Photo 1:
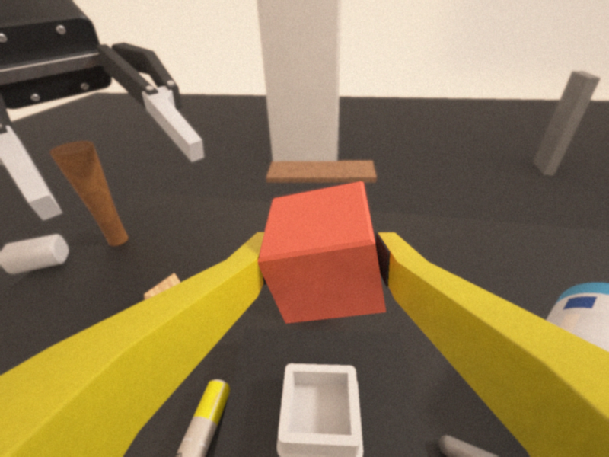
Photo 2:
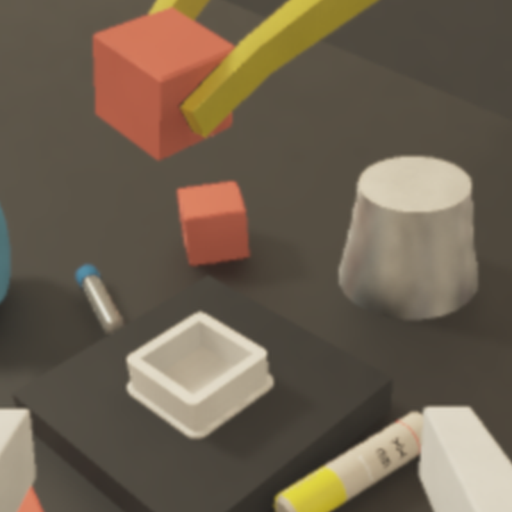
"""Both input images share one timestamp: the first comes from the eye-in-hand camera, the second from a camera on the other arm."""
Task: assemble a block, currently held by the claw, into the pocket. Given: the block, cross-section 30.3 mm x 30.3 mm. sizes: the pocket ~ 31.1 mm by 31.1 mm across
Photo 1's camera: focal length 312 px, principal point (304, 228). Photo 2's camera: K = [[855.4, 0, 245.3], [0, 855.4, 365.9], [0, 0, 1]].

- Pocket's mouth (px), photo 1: (319, 400)
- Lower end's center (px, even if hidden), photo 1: (333, 282)
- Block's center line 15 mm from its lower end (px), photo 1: (324, 249)
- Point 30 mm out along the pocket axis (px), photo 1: (319, 370)
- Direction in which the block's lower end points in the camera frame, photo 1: [0.25, 0.78, 0.58]
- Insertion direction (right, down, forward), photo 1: [0.04, 0.80, 0.60]
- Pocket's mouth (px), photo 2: (196, 355)
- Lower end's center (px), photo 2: (163, 122)
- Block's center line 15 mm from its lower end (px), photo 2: (165, 80)
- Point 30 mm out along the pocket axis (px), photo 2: (188, 292)
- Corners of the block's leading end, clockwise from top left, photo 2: (100, 116), (168, 88), (226, 128), (159, 160)
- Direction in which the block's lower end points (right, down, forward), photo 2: [-0.10, 0.65, 0.76]
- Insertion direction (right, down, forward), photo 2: [0.06, 0.75, 0.66]
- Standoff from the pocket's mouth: 92.5 mm
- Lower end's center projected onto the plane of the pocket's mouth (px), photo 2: (193, 345)
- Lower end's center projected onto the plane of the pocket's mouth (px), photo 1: (330, 407)
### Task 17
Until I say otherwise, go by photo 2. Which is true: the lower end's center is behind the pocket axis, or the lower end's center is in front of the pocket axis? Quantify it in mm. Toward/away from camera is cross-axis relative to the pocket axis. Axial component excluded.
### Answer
6.4 mm behind
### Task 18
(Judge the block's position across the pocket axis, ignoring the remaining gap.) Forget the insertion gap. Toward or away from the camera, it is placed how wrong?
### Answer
Too far away from the camera
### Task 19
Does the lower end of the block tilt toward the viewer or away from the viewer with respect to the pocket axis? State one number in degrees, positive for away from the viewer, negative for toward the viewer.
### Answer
9
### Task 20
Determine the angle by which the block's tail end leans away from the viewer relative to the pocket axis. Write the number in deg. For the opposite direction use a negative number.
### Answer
-9
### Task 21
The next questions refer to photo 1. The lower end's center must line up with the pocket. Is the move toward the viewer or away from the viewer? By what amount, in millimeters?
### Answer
3.3 mm away
